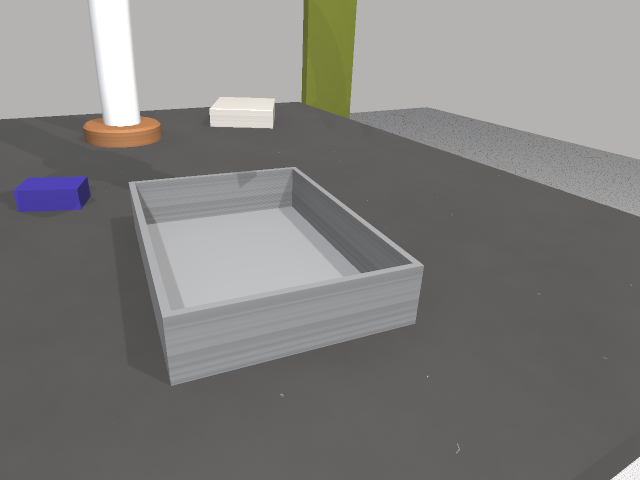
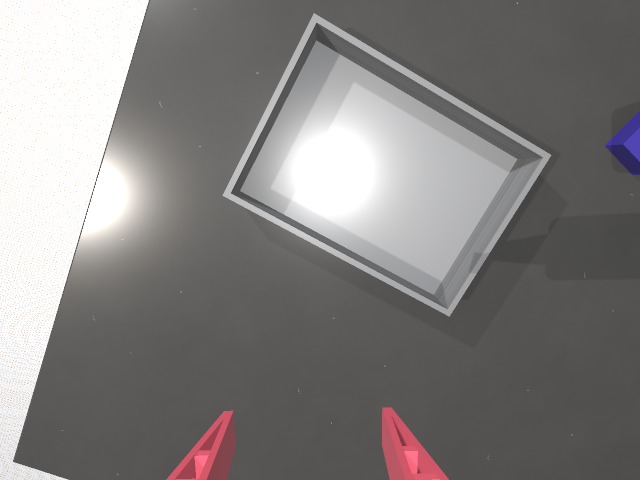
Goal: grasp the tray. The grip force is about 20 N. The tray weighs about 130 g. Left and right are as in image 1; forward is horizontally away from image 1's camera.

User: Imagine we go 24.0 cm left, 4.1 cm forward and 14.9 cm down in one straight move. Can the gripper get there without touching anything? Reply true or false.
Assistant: true
